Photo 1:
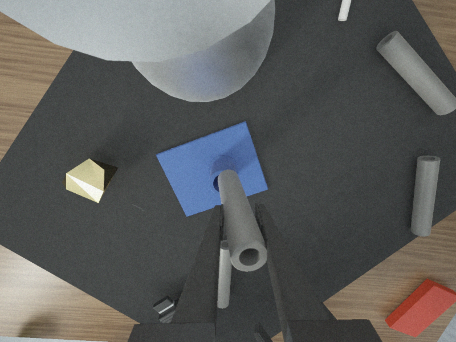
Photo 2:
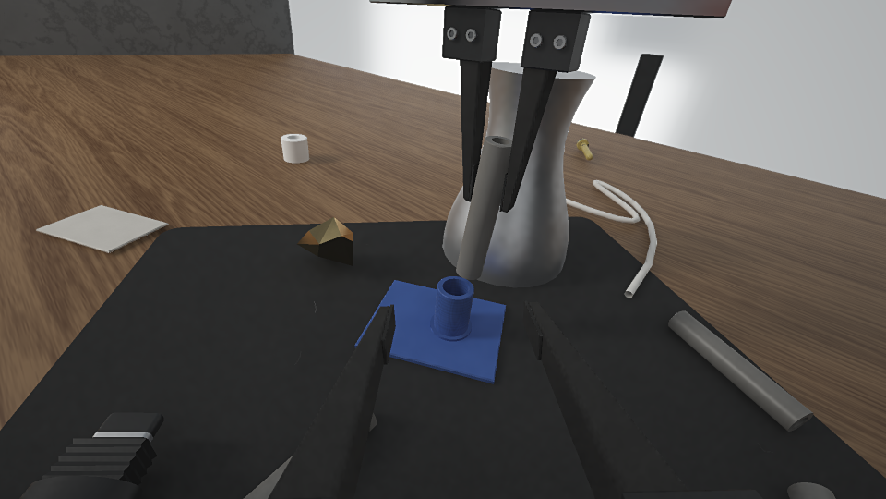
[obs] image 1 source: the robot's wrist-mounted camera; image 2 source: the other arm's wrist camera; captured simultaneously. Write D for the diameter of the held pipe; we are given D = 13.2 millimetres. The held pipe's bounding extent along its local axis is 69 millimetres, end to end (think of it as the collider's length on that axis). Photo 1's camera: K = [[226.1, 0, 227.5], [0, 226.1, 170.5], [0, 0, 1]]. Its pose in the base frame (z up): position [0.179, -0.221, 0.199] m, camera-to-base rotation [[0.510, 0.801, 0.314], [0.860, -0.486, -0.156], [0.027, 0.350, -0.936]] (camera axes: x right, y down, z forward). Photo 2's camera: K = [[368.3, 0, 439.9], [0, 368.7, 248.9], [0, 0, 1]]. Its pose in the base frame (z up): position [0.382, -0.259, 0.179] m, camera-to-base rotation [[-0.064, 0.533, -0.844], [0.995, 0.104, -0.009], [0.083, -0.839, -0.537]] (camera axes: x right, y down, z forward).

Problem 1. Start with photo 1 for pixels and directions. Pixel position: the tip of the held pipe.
(228, 179)
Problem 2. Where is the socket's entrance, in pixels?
(223, 183)
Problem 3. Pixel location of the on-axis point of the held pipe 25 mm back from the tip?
(233, 198)
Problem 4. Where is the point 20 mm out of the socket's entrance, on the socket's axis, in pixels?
(223, 197)
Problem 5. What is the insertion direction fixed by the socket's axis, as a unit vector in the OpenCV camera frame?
[-0.03, -0.35, 0.94]
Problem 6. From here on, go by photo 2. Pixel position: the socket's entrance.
(455, 287)
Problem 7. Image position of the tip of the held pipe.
(468, 271)
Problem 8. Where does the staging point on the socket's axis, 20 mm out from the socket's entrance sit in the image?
(460, 254)
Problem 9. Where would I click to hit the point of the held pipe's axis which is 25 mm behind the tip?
(478, 230)
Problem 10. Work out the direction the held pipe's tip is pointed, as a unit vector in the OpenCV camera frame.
[-0.15, 0.81, 0.57]
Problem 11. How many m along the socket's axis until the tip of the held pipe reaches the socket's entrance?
0.008 m
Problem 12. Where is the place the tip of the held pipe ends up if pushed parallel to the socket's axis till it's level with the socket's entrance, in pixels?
(466, 283)
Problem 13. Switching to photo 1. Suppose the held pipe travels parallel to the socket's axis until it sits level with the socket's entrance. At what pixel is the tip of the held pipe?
(227, 174)
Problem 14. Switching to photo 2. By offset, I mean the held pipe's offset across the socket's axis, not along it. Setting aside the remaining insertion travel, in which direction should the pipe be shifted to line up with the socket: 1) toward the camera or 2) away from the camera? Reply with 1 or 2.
1
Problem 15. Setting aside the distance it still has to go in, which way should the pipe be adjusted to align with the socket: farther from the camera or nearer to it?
Nearer
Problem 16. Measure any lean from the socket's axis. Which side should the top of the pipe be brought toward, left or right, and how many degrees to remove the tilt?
Left, 4.0°
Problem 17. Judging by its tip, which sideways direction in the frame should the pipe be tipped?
Right
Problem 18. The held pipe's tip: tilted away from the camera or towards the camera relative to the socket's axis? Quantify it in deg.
2.1° away
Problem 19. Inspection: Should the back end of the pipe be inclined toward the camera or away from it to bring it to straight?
The back end should be inclined 2.1° away from the camera.
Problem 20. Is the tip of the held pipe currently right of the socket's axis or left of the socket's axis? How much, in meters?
0.005 m right
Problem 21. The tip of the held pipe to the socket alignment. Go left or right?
left
